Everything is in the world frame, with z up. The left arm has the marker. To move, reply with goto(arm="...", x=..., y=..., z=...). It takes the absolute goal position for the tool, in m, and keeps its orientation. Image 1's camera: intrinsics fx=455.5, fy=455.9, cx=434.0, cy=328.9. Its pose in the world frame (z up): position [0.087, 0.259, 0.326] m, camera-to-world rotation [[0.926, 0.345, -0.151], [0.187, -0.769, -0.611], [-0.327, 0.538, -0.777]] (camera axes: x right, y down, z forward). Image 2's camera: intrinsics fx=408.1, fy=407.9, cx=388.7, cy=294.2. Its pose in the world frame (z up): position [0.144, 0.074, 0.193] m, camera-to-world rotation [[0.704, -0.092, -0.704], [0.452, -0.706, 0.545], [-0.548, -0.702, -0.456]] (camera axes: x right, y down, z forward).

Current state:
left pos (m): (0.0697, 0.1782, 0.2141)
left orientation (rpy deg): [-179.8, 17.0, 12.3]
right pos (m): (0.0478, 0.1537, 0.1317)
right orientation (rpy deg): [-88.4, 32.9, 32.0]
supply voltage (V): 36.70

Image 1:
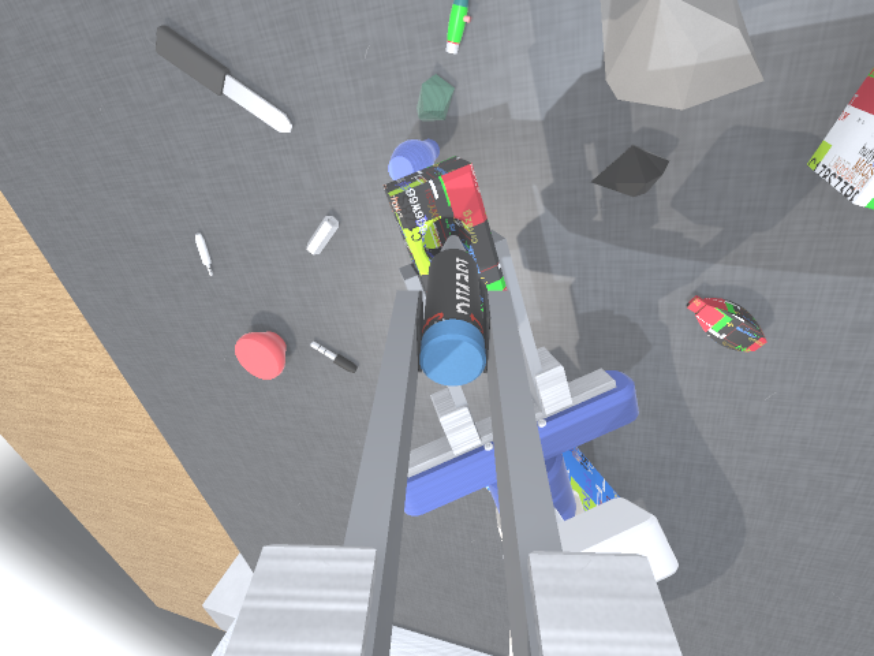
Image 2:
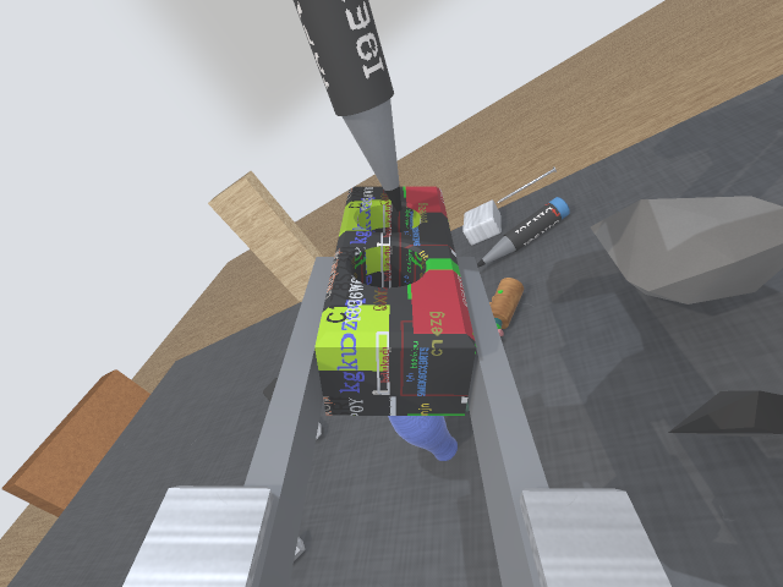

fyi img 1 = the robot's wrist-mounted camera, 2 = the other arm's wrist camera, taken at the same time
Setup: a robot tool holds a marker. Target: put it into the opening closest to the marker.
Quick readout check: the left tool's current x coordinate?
0.0697
